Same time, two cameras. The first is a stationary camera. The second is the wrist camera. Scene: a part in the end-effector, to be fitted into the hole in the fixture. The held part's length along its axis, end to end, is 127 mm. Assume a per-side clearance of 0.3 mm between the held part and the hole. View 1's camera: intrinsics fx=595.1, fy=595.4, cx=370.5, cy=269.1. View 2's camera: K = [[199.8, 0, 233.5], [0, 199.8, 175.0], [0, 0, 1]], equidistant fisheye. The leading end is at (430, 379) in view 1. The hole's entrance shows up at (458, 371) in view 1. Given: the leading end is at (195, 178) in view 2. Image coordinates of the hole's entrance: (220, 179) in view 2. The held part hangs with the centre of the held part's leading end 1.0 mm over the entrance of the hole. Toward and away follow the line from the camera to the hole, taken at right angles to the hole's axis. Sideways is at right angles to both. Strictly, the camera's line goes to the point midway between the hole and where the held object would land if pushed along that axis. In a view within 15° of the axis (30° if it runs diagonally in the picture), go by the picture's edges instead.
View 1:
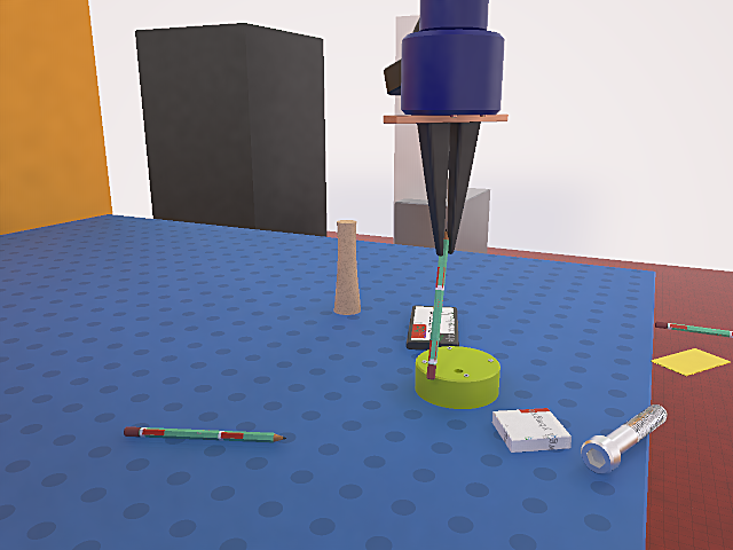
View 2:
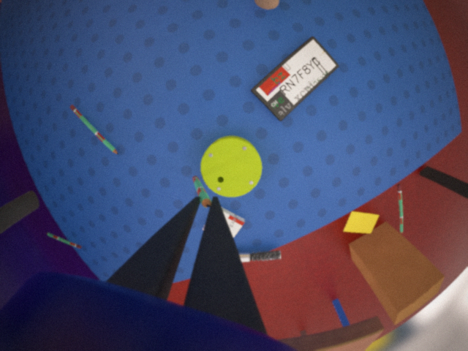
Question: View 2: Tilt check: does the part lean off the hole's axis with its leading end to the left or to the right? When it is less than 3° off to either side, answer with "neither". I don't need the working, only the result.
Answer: left

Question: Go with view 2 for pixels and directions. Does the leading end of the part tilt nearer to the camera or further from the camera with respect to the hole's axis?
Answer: further
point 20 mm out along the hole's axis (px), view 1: (459, 349)
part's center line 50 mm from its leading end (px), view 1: (436, 319)
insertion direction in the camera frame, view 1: [0.00, 0.96, 0.26]
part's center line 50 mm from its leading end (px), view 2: (198, 185)
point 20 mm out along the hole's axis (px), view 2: (219, 185)
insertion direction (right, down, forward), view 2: [0.01, -0.30, 0.95]
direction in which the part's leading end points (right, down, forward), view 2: [-0.25, -0.12, 0.96]
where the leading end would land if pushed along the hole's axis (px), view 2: (195, 178)
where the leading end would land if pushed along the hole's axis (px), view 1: (430, 380)

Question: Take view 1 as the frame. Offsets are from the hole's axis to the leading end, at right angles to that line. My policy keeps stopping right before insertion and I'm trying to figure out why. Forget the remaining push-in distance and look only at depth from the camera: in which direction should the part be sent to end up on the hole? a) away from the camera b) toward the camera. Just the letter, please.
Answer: a

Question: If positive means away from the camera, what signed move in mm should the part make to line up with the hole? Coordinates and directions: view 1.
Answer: +21 mm
